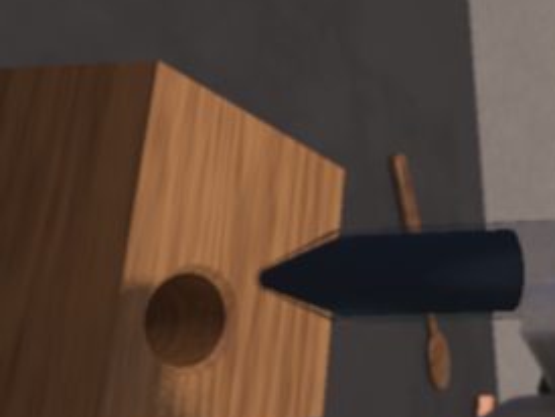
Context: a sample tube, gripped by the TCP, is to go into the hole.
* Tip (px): [263, 278]
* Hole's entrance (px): [195, 319]
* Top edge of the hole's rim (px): [197, 272]
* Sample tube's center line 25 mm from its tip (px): [370, 275]
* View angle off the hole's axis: 49°
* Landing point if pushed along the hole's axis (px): [144, 282]
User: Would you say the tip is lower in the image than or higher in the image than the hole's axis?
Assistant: Higher
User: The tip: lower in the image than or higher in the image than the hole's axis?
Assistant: Higher
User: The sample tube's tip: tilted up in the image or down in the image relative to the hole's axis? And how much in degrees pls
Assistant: 0°
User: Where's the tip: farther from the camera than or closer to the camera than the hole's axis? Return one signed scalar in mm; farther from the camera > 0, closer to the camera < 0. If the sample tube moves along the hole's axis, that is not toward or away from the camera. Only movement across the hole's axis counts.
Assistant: -14.0
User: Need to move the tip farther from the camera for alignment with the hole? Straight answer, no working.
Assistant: Yes
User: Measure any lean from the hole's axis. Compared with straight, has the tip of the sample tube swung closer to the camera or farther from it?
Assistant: farther
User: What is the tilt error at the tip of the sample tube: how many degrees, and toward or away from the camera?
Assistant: 3° away from the camera
